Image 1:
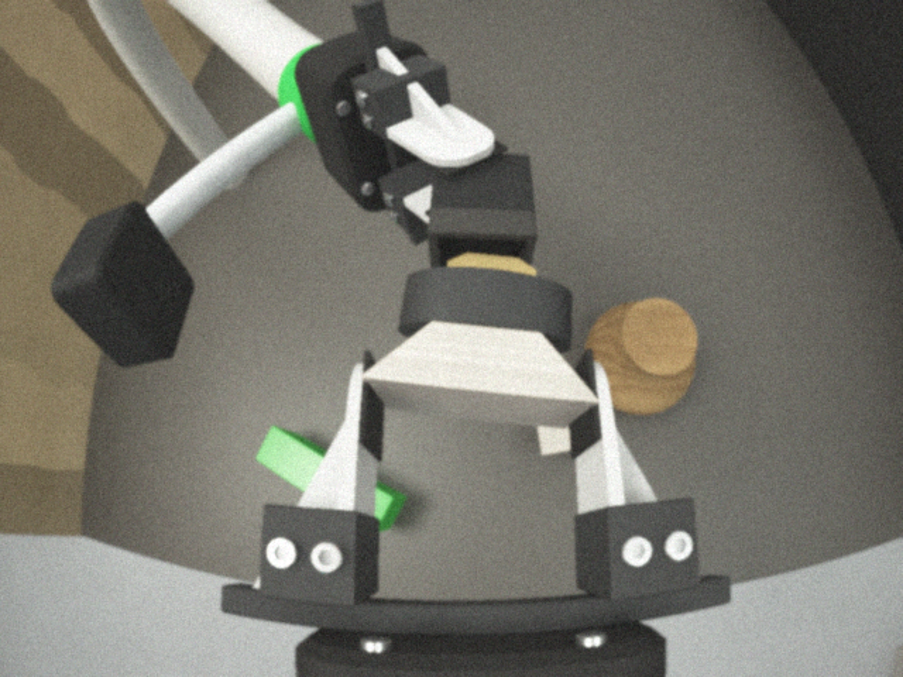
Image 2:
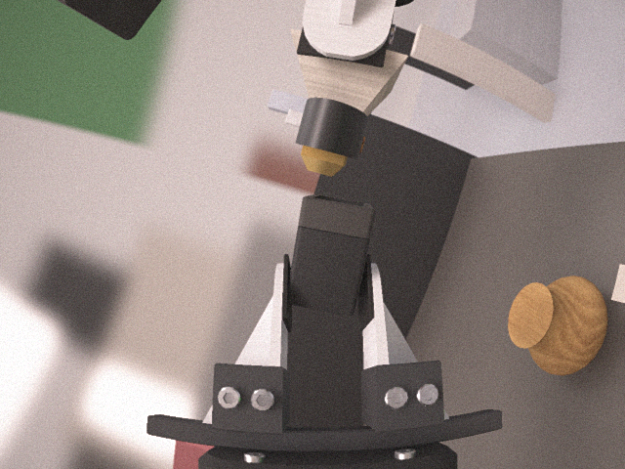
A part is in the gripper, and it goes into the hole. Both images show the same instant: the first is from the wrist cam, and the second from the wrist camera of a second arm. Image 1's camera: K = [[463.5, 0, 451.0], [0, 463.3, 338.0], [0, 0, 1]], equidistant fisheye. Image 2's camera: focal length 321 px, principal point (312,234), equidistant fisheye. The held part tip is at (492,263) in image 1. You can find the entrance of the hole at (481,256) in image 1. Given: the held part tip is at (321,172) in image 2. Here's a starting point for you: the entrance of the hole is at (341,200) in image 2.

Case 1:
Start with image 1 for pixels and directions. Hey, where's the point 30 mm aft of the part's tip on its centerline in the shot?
(479,388)
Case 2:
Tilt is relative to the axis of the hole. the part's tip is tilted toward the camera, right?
yes
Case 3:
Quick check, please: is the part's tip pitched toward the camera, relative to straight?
Yes
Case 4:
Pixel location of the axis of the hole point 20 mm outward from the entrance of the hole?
(480,326)
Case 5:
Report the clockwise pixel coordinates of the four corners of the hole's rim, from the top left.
(437,237), (527,240), (520,274), (438,271)
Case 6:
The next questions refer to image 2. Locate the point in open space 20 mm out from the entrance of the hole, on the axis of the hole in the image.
(352,133)
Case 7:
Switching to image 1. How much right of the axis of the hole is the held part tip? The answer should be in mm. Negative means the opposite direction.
3
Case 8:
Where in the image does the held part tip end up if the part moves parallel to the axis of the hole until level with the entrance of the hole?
(491,239)
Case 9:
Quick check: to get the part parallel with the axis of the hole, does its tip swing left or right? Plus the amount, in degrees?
Left, 5°
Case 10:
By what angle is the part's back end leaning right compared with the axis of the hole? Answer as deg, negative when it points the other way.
-5
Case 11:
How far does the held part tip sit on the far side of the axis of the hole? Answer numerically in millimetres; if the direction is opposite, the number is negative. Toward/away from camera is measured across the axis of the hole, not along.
-7
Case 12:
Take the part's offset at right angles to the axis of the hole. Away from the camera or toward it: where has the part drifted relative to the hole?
Toward it
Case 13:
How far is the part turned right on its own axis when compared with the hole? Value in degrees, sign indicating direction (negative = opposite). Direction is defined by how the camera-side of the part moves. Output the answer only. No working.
0
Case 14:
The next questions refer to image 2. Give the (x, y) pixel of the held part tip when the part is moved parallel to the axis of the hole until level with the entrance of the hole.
(317,196)
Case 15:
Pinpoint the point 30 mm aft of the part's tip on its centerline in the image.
(347,77)
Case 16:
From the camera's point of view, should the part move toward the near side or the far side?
Toward the near side.
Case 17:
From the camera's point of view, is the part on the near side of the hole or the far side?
The far side.
